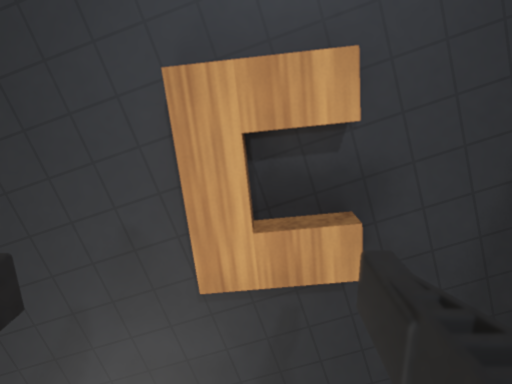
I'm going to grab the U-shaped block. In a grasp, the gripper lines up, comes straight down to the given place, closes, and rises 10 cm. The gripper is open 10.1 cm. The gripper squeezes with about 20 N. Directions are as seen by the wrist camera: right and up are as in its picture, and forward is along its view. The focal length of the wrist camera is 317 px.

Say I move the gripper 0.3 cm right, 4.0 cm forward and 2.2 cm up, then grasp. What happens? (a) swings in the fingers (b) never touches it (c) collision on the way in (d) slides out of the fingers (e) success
b
